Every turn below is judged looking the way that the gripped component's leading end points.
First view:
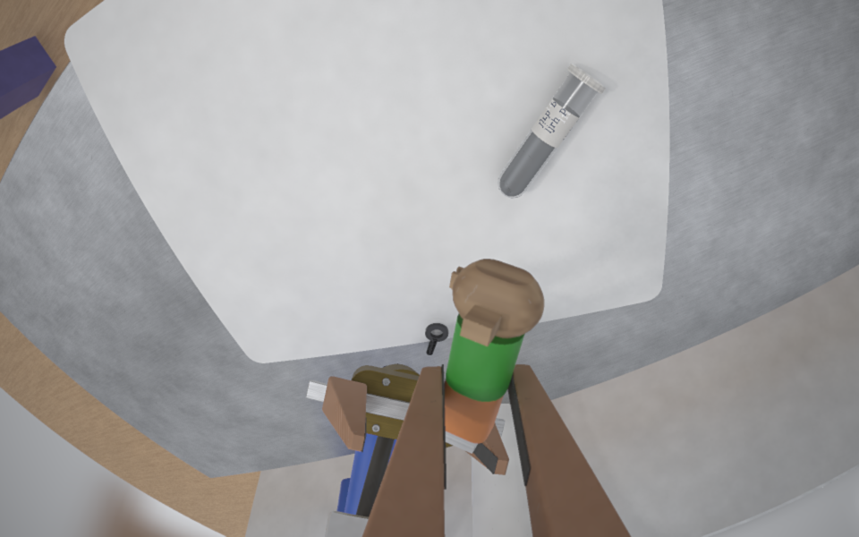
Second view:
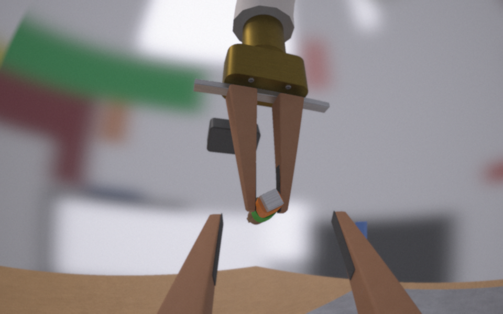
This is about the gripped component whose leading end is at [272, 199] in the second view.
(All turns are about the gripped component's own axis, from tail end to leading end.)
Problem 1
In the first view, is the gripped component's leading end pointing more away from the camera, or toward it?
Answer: Away

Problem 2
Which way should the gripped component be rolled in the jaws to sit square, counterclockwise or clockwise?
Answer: Counterclockwise

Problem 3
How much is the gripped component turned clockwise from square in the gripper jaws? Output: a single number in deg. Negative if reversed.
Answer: 26.7
